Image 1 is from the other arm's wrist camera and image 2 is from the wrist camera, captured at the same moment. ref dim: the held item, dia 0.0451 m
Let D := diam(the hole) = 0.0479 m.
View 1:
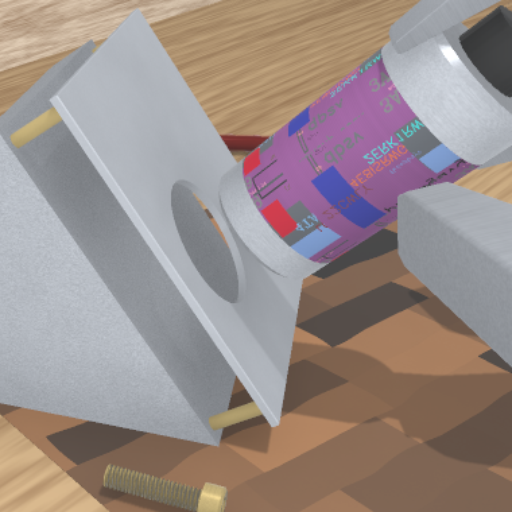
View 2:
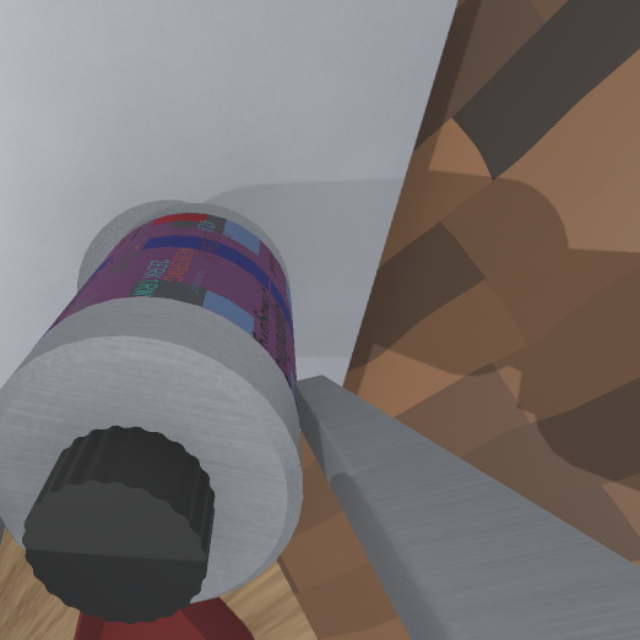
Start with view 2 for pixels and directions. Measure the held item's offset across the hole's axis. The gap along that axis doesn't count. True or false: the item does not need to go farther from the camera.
False
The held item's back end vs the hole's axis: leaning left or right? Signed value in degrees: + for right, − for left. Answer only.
-12
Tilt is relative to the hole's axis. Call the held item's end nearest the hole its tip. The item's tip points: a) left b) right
b
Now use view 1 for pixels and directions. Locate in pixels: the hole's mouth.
x=209, y=240
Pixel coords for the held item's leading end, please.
x=262, y=227
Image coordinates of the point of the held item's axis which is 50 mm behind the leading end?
x=389, y=135
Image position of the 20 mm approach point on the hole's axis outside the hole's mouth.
x=262, y=215
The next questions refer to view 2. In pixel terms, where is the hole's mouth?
x=165, y=293
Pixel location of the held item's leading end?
x=195, y=297
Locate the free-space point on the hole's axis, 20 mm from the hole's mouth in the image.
x=171, y=317
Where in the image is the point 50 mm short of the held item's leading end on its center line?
x=165, y=392
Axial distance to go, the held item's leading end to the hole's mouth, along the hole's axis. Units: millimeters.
16.4 mm
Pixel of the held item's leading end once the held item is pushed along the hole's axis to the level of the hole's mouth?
x=188, y=279
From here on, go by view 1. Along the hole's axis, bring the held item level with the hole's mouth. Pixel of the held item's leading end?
x=219, y=247
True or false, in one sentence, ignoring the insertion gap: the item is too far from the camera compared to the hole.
True, it is too far from the camera.
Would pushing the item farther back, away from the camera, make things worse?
Yes
